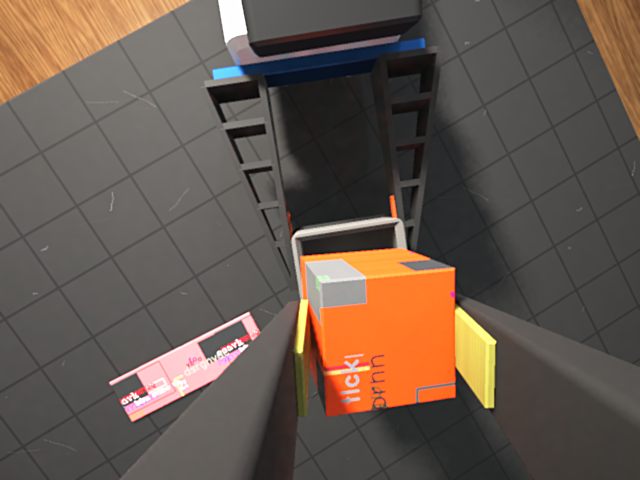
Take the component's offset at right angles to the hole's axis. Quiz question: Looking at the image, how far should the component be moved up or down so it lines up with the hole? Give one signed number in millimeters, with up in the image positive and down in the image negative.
+3.8 mm

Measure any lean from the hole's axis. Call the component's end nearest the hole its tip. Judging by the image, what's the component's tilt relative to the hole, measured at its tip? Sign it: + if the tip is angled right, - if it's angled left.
-8.6°

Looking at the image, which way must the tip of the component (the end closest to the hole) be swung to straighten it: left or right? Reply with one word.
right

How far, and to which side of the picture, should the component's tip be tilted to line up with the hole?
8.6° to the right

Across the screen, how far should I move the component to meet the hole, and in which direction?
3.0 mm to the right

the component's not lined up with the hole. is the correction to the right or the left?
to the right

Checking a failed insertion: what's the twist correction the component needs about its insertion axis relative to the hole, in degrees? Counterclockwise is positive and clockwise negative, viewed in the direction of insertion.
5.4°

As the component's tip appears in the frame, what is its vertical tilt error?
Tip tilted up

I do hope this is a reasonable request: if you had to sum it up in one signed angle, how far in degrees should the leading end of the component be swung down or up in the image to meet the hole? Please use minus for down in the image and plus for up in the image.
-2.6°

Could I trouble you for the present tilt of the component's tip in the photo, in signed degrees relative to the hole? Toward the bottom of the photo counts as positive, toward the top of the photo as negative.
-2.6°
